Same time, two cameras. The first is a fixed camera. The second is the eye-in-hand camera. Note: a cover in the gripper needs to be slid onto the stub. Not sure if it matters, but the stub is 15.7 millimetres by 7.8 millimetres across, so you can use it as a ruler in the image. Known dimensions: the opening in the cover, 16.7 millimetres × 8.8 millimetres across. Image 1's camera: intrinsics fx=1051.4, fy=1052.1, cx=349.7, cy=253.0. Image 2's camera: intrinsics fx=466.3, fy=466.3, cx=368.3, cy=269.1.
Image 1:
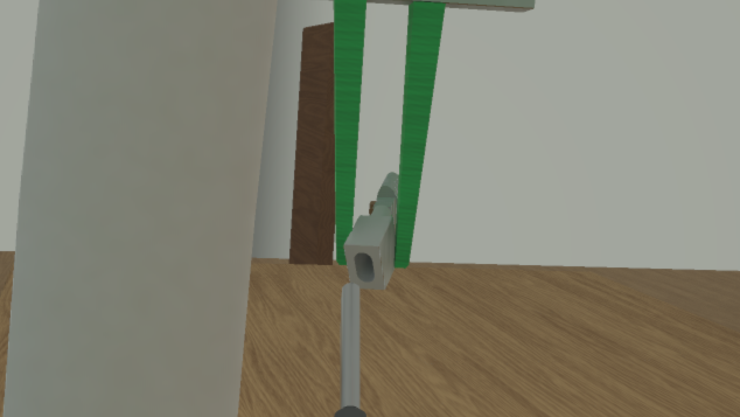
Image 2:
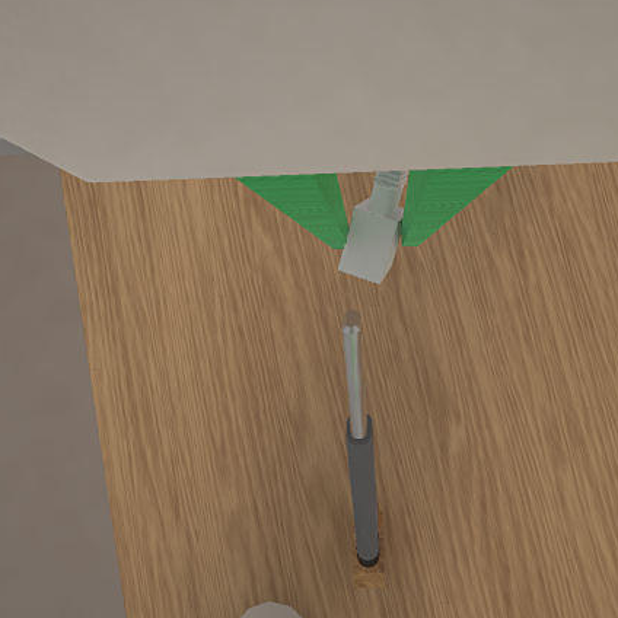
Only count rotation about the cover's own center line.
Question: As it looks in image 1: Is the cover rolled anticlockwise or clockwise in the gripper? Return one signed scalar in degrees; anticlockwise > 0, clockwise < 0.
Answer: 13
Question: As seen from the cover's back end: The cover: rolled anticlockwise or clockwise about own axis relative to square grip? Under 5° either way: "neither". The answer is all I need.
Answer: clockwise
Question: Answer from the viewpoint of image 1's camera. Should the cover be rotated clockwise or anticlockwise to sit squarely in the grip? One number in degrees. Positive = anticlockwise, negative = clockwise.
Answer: -13
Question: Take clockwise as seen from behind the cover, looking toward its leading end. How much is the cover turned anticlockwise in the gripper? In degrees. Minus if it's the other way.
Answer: -13
